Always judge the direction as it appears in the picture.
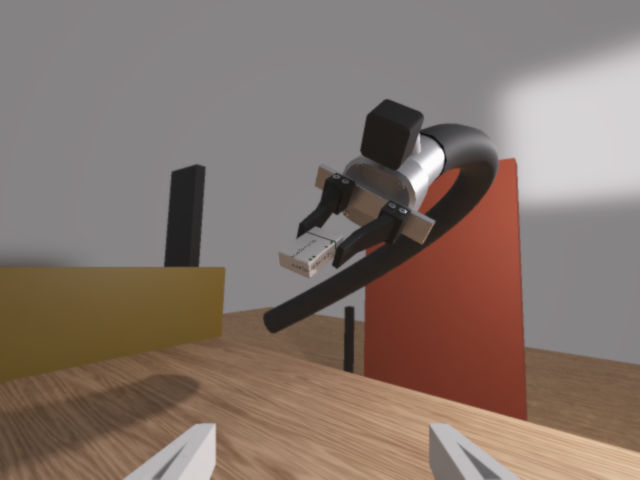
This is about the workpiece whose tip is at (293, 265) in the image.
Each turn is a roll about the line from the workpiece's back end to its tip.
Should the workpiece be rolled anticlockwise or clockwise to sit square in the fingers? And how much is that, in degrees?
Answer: Clockwise, 17.5°
